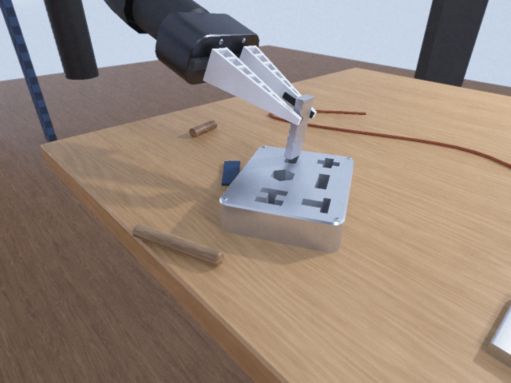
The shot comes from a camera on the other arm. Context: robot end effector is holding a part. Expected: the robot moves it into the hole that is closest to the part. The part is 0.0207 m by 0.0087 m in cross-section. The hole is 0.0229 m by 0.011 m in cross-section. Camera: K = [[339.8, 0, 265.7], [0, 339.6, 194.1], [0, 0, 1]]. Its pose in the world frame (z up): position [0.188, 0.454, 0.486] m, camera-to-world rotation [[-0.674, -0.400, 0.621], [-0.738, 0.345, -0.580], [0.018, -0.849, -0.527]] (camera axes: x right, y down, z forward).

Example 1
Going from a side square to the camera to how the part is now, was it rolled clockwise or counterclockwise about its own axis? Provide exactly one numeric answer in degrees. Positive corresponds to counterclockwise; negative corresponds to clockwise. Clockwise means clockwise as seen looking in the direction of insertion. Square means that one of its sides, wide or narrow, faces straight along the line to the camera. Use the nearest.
-25

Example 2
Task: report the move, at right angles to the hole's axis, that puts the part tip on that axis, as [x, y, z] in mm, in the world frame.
[3.0, -3.2, 0.0]

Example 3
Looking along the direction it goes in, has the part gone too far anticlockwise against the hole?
No

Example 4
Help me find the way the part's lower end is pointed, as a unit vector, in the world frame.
[0.11, 0.10, -0.99]

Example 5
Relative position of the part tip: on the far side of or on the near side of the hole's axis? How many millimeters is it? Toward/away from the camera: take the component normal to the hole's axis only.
Unclear from this view: somewhere between 11.0 mm to the near side and 1.0 mm to the near side. A closer look or another angle would help.

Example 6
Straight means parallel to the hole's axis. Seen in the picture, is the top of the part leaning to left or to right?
right

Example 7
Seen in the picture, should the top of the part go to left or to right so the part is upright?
left
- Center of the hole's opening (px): [292, 157]
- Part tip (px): [292, 155]
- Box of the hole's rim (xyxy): [283, 152, 299, 163]
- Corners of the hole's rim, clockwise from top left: [289, 152], [299, 153], [295, 163], [283, 162]
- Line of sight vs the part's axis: 65°
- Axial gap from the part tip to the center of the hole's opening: 5.0 mm
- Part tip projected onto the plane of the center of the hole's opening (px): [291, 159]
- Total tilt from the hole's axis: 8°
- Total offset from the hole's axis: 4.4 mm
